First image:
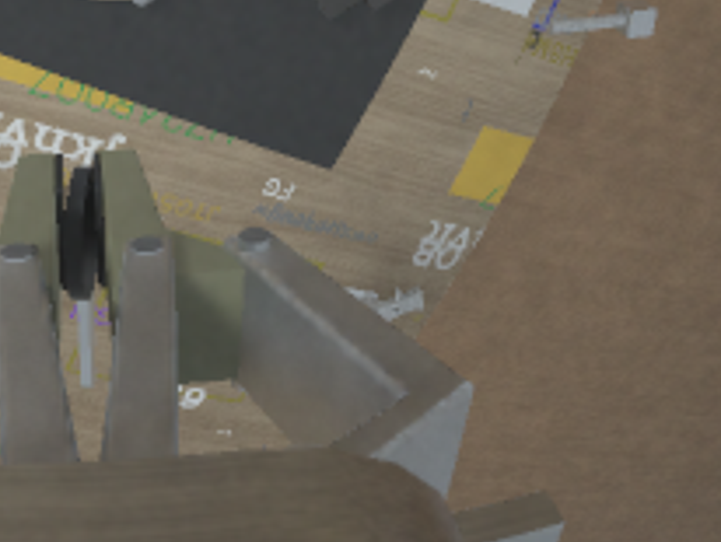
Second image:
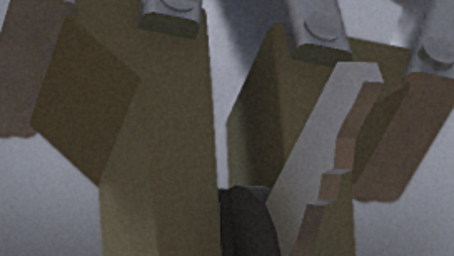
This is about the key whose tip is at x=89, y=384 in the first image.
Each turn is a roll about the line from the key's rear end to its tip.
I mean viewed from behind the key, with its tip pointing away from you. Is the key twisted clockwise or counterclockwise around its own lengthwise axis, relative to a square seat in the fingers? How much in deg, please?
Clockwise, 9.8°
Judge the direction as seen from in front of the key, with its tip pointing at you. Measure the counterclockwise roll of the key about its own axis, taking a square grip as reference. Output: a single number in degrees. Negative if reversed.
9.8
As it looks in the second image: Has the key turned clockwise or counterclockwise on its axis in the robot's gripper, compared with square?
Counterclockwise
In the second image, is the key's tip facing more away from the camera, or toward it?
Toward
